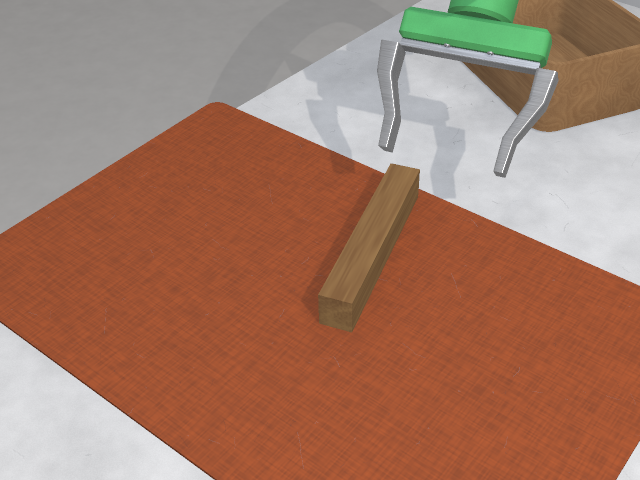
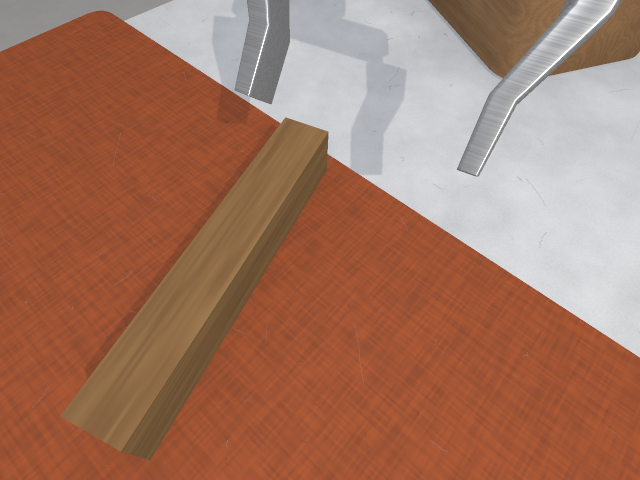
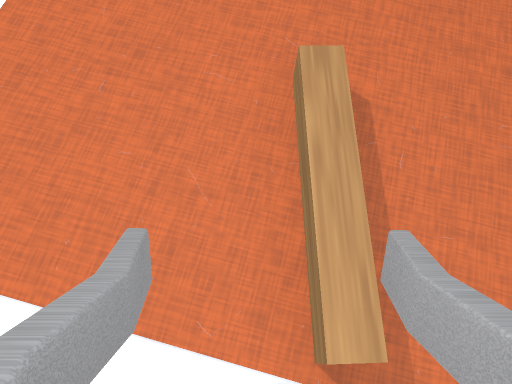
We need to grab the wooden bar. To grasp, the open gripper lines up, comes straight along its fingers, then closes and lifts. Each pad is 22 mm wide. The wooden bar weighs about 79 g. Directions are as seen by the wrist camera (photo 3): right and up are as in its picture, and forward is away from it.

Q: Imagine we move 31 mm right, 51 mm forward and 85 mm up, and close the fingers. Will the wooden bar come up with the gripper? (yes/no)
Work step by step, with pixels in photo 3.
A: Open fingertips: [243, 61] and [414, 65]
Their height above the table: 56 mm
Way in: clear.
Between the pads: nothing. They close 25 mm short of it.
Answer: no

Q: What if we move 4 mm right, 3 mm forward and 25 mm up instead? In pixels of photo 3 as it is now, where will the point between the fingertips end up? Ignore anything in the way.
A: [278, 186]

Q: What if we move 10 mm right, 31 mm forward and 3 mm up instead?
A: [289, 237]
